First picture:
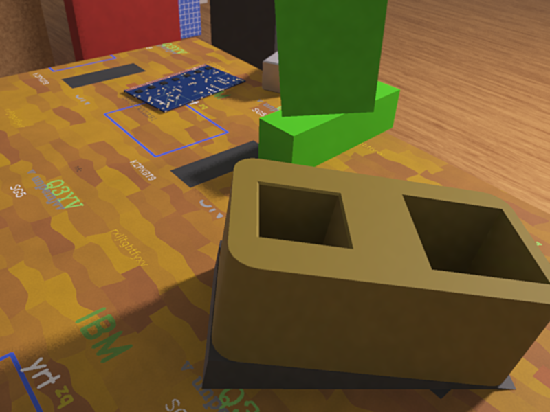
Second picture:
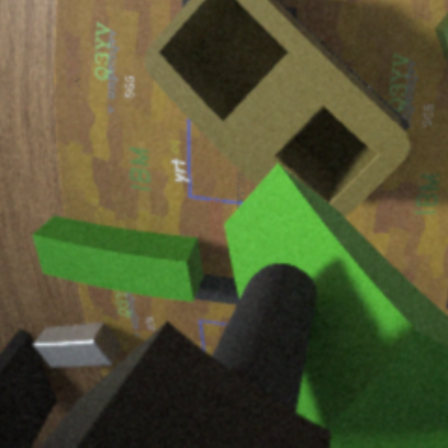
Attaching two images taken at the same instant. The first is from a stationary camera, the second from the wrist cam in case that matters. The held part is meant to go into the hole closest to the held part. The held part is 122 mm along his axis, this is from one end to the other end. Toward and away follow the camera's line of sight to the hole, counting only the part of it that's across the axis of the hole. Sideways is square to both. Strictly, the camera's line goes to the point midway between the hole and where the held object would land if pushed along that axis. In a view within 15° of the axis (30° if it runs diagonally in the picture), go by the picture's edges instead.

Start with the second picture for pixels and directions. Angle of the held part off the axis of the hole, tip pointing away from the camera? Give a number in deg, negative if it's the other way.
+9
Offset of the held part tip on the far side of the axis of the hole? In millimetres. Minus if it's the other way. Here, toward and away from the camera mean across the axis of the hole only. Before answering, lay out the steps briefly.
The second picture: tip at [283, 218], hole at [326, 156]
The first picture: tip at [324, 85], hole at [302, 212]
Let g be the gap along the axis, d the offset away from the second picture's camera, and s the offset to the right in the second picture
s ≈ -7.2 mm
In the second picture it looks 31.0 mm out along the axis: 0.26 g + 0.96 d + 0.06 s = 31.0
In the first picture it looks 50.4 mm out along the axis: 0.81 g + 0.48 d - 0.32 s = 50.4
Solving: g = 47.6 mm, d = 19.8 mm
=> +19.8
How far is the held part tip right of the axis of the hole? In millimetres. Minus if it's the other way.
-7.2
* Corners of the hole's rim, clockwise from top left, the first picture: [259, 182], [339, 193], [350, 247], [259, 235]
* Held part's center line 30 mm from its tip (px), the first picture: [325, 15]
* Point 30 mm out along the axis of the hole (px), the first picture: [319, 150]
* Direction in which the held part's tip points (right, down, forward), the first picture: [0.06, 0.62, 0.78]
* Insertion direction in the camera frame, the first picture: [-0.18, 0.79, 0.58]
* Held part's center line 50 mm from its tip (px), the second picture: [313, 271]
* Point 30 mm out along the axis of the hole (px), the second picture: [320, 172]
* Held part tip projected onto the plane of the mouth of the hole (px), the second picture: [299, 184]
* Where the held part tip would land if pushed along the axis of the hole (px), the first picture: [298, 184]
